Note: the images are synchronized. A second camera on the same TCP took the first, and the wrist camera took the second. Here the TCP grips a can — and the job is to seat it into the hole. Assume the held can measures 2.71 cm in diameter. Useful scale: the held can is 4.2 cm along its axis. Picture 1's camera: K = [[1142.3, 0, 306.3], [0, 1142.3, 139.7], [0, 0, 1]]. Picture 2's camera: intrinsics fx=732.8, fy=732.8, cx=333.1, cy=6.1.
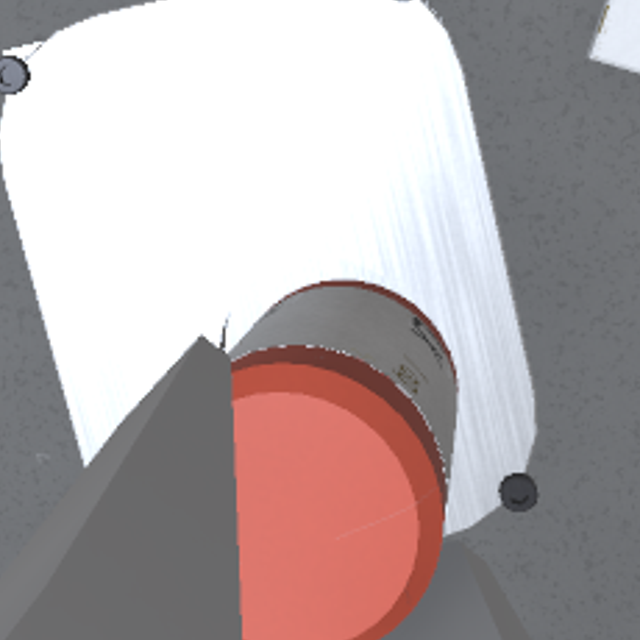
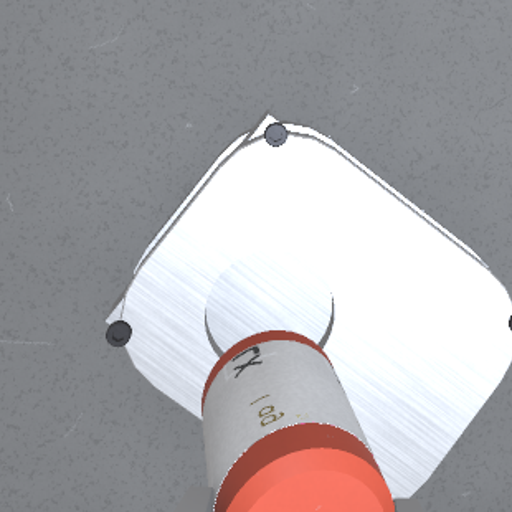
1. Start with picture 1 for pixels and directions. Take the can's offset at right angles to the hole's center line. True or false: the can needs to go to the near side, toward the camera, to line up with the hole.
False
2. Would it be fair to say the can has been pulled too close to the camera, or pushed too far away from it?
pulled
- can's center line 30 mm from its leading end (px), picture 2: (296, 492)
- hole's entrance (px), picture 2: (270, 314)
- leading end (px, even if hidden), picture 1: (348, 384)
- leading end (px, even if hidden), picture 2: (269, 392)
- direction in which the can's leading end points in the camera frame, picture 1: [0.16, -0.07, 0.98]
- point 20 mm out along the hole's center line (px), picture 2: (273, 357)
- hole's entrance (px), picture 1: (322, 358)
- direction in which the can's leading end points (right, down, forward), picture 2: [-0.23, -0.02, 0.97]
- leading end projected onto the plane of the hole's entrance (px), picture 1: (355, 329)
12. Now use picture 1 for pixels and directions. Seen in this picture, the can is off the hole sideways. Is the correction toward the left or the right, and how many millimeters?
Toward the left, 3.9 mm
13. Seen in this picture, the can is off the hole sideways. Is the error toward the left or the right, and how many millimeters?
Toward the right, 3.9 mm
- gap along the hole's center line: 21.6 mm
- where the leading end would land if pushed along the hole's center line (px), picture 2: (266, 342)
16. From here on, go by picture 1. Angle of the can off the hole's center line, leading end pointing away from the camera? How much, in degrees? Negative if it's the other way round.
4
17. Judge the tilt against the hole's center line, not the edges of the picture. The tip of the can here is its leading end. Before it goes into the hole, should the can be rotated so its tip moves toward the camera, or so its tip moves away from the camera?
It should be rotated so its tip moves toward the camera.
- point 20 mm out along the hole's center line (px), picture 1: (312, 413)
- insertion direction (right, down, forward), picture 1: [0.08, -0.15, 0.98]
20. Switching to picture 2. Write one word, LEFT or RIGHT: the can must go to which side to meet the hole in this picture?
RIGHT
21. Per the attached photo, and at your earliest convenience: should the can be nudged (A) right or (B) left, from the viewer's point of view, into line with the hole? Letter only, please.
A
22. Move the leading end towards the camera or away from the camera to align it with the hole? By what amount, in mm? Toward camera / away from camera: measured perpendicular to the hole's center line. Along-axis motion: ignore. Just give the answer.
towards, 6.3 mm
